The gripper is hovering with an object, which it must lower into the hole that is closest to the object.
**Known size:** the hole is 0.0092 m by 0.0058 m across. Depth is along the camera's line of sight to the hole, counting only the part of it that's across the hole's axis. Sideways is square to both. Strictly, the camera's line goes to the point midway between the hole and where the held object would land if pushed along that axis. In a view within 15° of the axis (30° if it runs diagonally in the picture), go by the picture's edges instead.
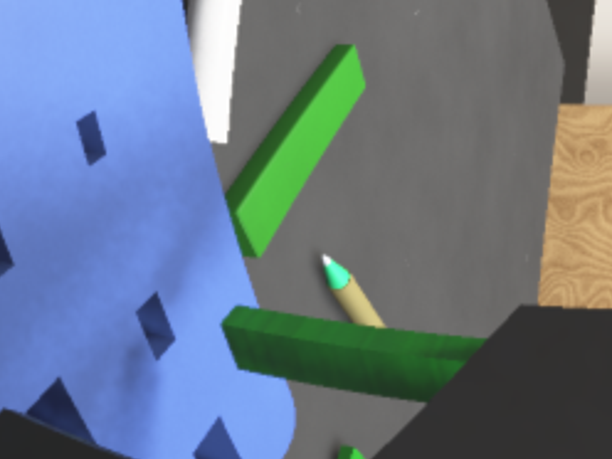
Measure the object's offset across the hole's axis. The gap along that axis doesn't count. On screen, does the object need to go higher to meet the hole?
No
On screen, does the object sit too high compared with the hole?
Yes
